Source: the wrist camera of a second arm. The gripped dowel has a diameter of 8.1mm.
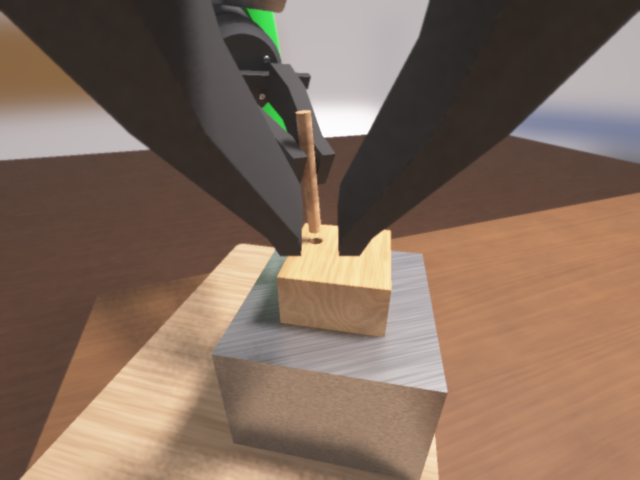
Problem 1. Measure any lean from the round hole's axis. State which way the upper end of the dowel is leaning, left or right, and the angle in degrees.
Left, 4 degrees

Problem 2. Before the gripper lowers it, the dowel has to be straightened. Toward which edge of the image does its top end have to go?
Right

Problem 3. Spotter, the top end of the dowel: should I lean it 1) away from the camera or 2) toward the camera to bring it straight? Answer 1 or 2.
1

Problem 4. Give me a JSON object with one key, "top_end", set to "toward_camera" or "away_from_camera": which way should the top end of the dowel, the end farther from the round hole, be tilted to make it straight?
{"top_end": "away_from_camera"}
